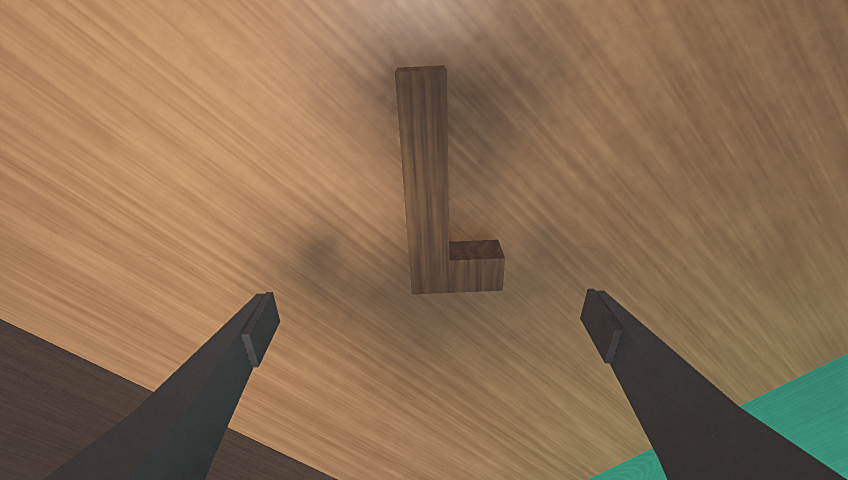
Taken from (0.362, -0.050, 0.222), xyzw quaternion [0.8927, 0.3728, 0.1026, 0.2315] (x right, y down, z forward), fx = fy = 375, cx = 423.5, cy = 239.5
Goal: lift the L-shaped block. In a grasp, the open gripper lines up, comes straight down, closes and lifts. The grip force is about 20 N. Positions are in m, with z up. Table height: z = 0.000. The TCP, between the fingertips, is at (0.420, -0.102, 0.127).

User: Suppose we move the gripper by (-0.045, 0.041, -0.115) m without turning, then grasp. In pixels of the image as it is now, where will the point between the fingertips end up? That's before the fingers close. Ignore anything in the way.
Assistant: (420, 65)

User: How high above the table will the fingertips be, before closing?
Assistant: 0.013 m

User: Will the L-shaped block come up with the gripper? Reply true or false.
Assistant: true

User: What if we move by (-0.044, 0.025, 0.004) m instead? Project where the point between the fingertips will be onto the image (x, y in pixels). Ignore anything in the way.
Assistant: (380, 159)

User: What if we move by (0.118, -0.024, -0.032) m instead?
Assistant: (551, 415)

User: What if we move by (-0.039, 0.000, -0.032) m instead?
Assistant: (353, 187)

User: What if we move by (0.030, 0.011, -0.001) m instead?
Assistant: (515, 332)
